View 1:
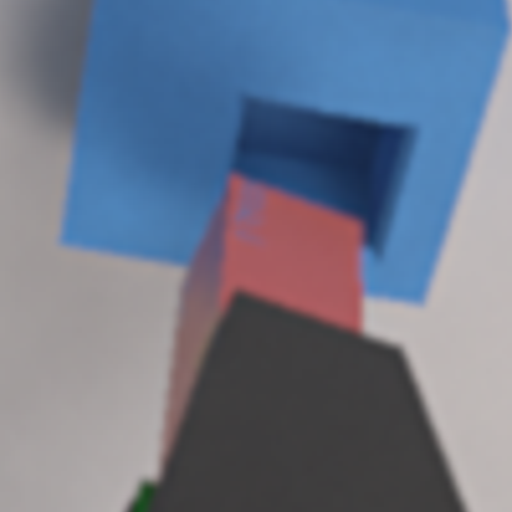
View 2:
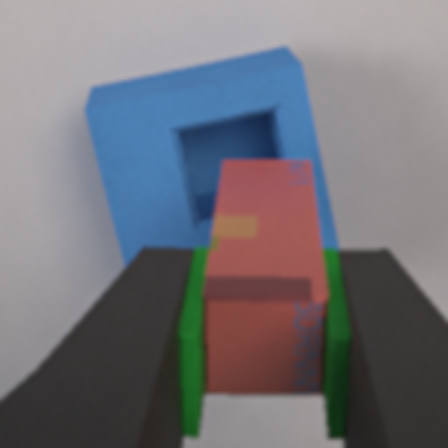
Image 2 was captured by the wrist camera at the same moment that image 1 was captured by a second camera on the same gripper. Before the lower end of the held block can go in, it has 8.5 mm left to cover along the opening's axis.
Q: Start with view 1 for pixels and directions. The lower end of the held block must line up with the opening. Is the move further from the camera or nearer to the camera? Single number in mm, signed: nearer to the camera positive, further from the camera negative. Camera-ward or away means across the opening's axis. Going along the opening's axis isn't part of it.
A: 2.9

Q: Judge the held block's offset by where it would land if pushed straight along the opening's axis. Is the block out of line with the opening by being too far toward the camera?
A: No

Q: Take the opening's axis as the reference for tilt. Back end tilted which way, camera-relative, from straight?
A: Toward the camera.

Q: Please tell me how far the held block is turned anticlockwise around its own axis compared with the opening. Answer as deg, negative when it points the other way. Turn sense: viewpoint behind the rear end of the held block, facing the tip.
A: -12

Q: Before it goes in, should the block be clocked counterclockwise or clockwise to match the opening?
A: counterclockwise
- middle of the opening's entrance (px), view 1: (310, 182)
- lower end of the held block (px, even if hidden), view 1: (269, 250)
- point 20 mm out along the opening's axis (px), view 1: (306, 302)
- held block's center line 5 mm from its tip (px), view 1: (268, 275)
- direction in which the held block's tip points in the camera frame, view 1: [0.01, -0.43, 0.90]
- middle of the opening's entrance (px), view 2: (237, 169)
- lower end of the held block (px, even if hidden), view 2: (266, 198)
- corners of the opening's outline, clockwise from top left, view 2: (178, 133), (276, 112), (295, 202), (199, 224)
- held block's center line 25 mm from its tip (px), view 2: (265, 260)
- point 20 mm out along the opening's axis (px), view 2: (250, 206)
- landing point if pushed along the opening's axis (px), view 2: (260, 183)
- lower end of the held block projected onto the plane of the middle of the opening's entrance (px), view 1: (272, 201)
